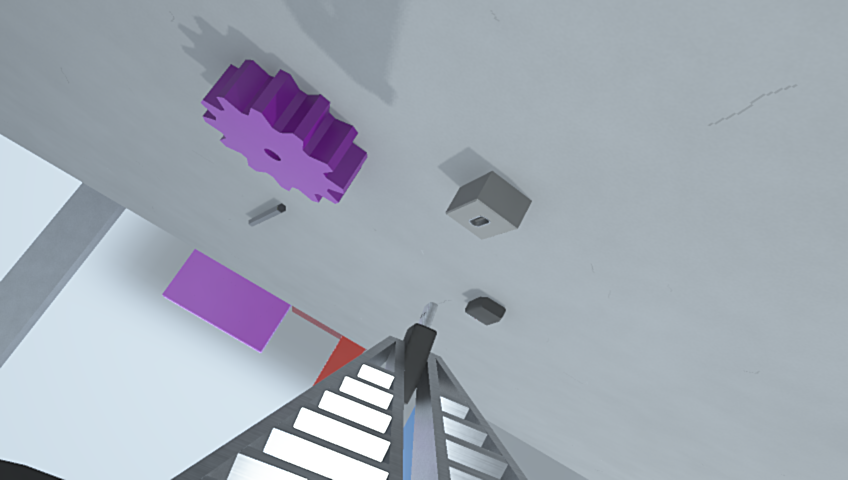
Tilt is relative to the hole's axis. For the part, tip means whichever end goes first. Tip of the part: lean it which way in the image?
Right
